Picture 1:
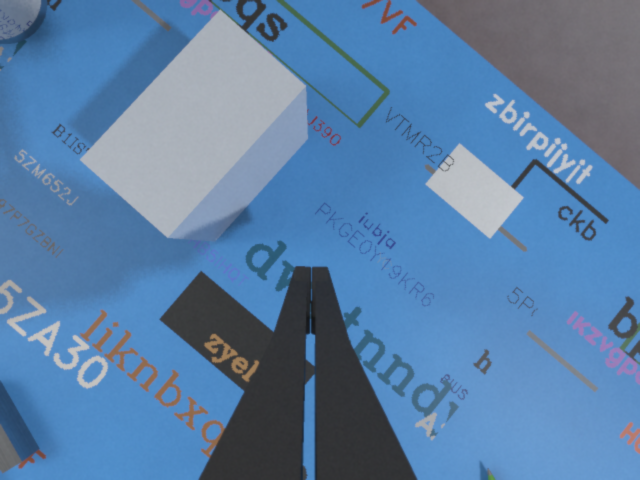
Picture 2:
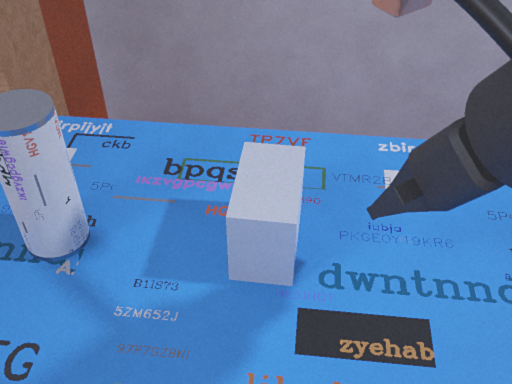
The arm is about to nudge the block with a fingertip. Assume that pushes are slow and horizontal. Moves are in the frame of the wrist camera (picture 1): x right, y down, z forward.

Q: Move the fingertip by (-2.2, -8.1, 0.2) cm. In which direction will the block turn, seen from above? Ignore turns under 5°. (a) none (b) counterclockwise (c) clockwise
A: b
